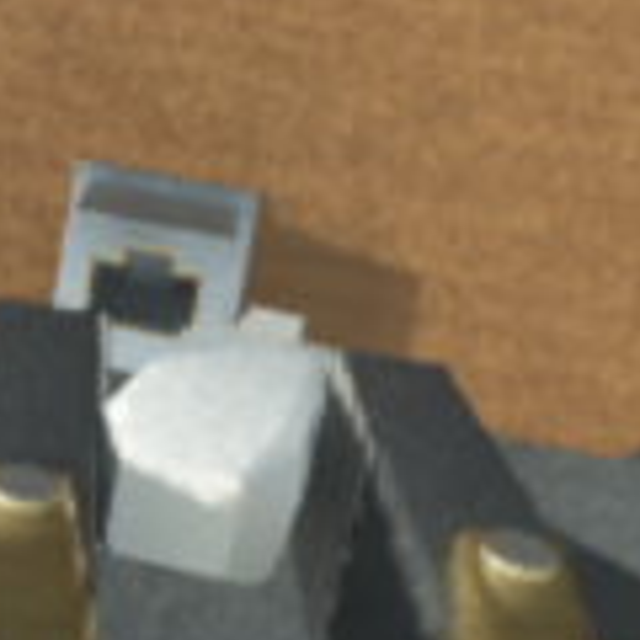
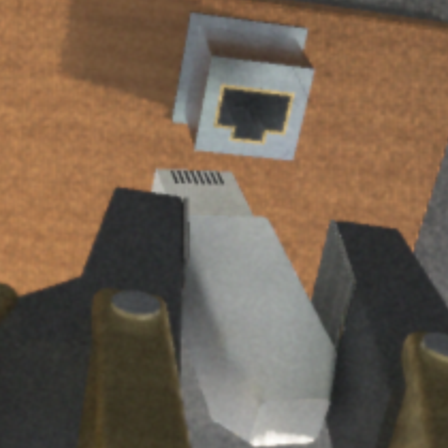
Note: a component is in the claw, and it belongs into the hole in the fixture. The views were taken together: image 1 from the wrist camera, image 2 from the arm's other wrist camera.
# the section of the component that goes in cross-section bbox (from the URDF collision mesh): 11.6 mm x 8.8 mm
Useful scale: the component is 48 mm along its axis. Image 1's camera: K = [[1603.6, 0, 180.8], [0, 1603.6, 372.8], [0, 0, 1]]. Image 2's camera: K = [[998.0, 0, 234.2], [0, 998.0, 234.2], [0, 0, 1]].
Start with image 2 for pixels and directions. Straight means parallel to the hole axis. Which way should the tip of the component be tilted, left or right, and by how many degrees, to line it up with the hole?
Right, 5 degrees
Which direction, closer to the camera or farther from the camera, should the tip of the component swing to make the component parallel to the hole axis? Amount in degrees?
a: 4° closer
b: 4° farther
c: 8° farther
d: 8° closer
c
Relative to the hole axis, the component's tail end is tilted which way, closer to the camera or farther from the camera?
farther
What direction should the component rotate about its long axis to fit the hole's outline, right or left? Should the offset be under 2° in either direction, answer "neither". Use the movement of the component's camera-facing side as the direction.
neither
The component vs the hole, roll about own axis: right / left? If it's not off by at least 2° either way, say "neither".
neither
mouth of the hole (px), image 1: (141, 299)
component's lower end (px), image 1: (266, 368)
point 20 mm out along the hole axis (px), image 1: (124, 354)
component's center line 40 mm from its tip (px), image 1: (194, 483)
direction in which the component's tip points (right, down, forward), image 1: [0.18, -0.21, 0.96]
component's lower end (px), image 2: (189, 188)
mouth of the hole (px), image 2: (253, 110)
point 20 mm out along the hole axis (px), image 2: (275, 161)
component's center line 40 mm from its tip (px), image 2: (268, 373)
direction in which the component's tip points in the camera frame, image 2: [-0.27, -0.58, 0.77]
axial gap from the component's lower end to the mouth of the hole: 25.6 mm
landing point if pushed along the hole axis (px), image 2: (172, 118)
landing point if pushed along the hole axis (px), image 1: (269, 294)
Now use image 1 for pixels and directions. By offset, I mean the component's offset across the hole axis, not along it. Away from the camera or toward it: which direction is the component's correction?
Away from the camera.
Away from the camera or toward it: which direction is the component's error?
Toward the camera.
